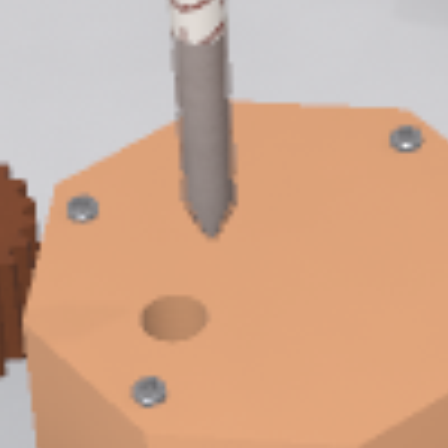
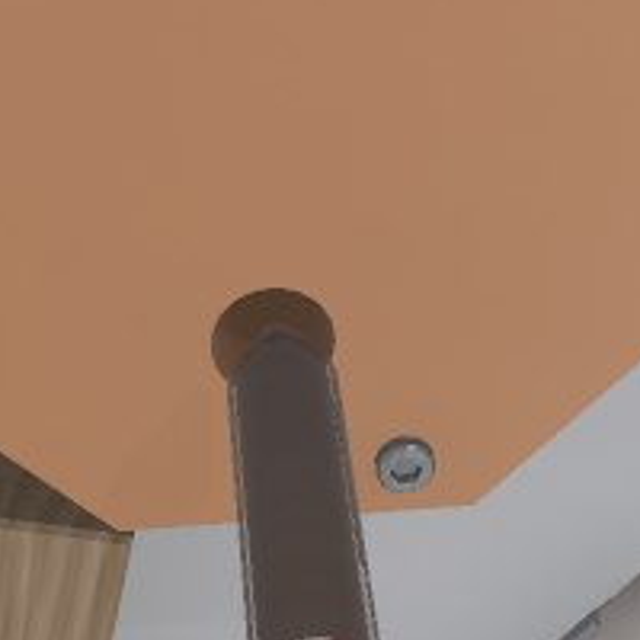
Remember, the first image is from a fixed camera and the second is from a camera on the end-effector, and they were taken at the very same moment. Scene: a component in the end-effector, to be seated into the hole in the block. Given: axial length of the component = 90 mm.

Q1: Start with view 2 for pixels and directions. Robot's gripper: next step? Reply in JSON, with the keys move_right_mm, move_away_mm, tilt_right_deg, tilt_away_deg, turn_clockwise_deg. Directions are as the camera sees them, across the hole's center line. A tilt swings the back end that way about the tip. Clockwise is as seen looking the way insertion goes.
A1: {"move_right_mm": -0.4, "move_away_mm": 8.8, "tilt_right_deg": 0, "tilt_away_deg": 0, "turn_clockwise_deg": 0}
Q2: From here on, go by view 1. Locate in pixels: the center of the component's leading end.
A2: (212, 236)
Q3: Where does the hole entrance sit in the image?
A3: (174, 318)
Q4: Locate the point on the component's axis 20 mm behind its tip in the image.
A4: (206, 144)
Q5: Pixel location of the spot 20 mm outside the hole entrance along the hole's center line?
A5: (167, 228)
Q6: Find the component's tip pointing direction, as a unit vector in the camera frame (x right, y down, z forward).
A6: [0.05, 0.75, 0.66]
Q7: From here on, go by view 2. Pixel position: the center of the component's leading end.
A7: (276, 335)
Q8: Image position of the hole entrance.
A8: (272, 343)
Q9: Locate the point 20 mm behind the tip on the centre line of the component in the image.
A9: (293, 474)
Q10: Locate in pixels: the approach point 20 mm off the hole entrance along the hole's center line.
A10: (285, 471)
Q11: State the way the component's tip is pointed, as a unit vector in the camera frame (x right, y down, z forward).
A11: [-0.01, -0.67, 0.74]
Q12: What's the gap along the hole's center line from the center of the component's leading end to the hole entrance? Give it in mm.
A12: 13.1 mm
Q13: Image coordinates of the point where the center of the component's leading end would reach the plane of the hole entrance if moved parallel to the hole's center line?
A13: (268, 256)
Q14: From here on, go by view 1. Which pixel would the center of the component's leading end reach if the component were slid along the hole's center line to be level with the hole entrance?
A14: (216, 294)
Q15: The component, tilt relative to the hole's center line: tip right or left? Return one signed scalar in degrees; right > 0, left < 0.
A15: 0
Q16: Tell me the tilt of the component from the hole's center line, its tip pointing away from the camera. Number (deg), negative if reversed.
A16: 0
